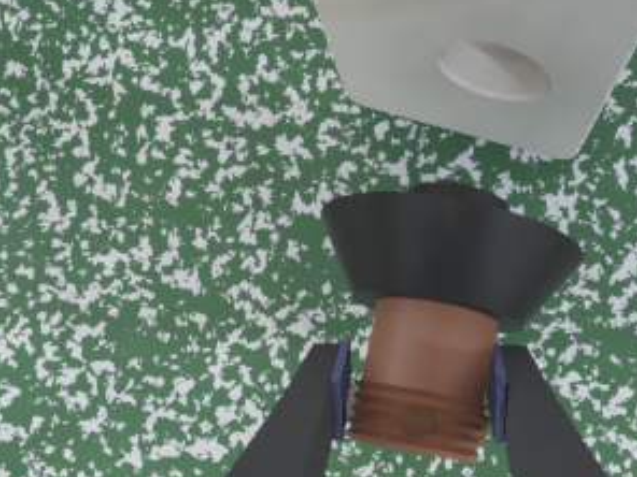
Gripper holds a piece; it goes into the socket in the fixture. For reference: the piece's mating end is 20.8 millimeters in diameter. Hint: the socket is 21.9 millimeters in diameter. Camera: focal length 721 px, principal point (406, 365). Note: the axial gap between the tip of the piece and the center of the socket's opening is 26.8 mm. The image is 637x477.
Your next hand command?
Swing the piece's rear end 6° to the left and 4° further from the camera, pivoting on its tip. Move the piece 0.8 mm to the left and 1.9 mm further from the camera. Then push it straight in.
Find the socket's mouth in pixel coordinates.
(492, 72)
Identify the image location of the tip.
(458, 201)
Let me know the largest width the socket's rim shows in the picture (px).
111
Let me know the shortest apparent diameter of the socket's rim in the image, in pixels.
48
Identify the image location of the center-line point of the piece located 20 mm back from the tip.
(439, 301)
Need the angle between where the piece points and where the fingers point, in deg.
61
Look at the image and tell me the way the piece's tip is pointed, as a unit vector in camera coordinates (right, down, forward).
[0.19, -0.98, 0.09]
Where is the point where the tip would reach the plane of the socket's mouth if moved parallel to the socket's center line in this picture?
(497, 69)
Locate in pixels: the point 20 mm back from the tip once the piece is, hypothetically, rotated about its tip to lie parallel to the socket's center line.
(428, 299)
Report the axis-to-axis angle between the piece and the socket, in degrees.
7
